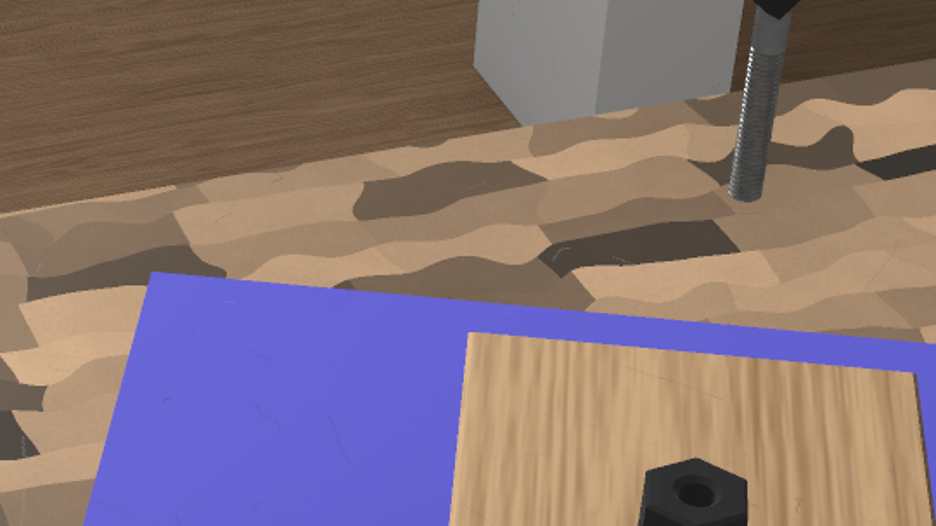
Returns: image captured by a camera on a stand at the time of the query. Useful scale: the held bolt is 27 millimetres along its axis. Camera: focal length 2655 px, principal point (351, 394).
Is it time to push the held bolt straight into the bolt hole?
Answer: Yes. It's lined up and straight, so push it straight in.
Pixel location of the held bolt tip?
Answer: (744, 193)
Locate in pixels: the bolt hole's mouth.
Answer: (697, 490)
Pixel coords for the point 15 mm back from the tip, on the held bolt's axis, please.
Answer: (768, 43)
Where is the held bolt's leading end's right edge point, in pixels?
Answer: (761, 196)
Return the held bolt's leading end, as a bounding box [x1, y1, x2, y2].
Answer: [727, 184, 761, 203]
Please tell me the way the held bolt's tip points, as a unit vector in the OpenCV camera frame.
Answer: [-0.04, 0.80, 0.60]
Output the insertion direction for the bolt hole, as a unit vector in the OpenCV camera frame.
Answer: [-0.05, 0.80, 0.60]
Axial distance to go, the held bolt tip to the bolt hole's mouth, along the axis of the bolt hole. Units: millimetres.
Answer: 33.4 mm
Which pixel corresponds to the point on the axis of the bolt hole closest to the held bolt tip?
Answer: (745, 195)
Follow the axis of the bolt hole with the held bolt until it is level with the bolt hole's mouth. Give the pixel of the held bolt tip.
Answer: (696, 488)
